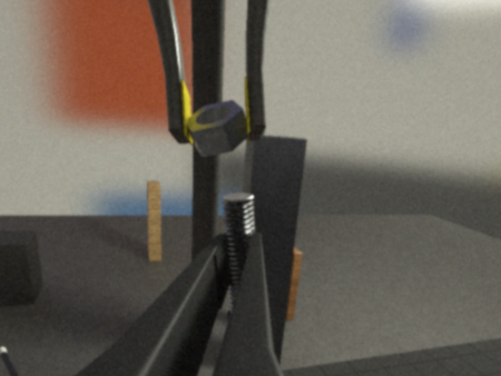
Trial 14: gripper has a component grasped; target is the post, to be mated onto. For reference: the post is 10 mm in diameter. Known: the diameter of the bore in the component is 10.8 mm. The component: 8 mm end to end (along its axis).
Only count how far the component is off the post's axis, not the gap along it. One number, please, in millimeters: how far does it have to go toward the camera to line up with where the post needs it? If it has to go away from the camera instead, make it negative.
+7.7 mm
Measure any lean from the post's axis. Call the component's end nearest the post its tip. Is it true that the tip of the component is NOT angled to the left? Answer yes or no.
yes
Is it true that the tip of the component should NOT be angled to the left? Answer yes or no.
no
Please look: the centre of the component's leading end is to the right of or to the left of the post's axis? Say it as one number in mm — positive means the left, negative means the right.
3.3
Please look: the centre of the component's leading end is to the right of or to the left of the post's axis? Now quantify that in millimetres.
3.3 mm left
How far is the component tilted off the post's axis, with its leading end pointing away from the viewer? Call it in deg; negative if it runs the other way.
23
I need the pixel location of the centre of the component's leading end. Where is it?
(222, 141)
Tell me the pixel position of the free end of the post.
(237, 196)
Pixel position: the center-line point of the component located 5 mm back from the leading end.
(217, 126)
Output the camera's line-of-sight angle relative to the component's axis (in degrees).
65
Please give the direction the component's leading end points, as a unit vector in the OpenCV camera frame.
[0.26, 0.69, 0.67]
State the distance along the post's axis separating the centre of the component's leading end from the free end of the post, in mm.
15.7
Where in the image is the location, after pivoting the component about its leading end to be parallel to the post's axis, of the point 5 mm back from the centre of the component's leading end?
(221, 123)
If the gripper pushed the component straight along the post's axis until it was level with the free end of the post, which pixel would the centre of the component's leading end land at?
(226, 191)
